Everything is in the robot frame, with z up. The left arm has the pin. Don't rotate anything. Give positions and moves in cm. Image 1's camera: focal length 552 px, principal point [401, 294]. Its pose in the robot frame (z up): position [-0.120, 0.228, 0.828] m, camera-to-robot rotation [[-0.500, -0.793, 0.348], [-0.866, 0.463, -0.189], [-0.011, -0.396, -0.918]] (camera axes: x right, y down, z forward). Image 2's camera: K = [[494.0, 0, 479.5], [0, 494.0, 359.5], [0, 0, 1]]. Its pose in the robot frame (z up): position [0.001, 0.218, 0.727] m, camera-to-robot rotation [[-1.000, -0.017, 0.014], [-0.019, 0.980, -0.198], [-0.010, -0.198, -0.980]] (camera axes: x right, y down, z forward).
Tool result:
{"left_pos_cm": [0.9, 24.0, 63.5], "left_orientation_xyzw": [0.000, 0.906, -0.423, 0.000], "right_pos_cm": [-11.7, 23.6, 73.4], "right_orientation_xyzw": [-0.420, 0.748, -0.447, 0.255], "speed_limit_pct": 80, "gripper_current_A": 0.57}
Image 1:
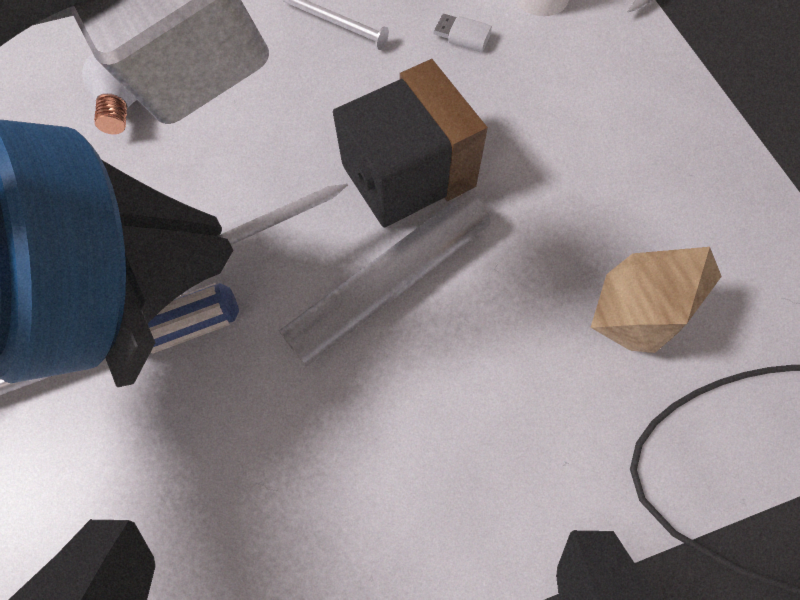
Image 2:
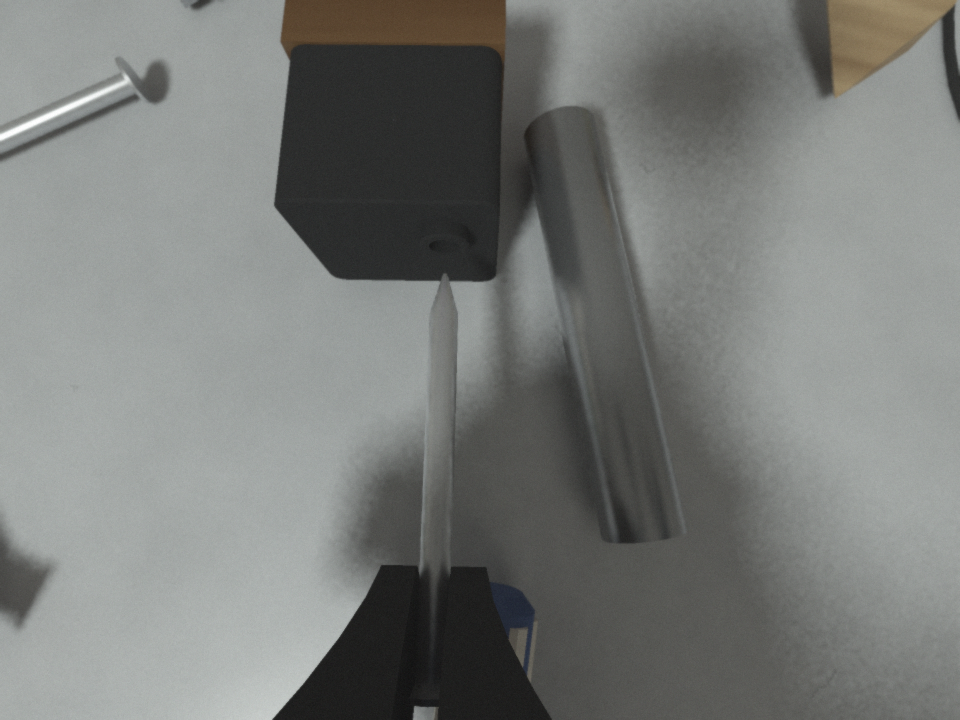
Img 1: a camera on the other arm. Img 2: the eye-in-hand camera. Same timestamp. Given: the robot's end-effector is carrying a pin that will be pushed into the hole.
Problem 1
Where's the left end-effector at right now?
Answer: [0.9, 24.0, 63.5]

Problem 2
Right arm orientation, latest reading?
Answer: [-0.420, 0.748, -0.447, 0.255]
